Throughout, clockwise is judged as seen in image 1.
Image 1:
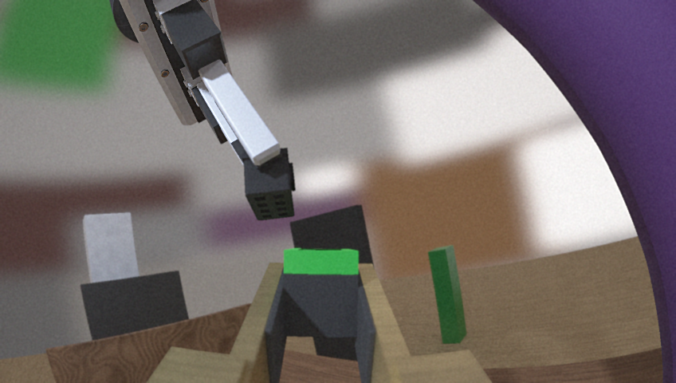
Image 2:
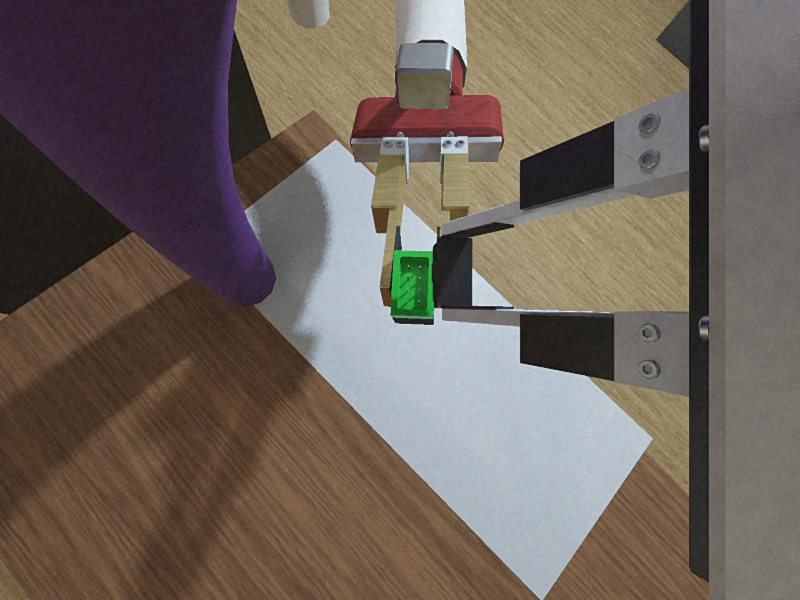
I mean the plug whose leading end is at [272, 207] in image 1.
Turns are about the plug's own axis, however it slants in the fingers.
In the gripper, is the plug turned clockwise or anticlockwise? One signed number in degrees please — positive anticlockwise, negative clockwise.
0
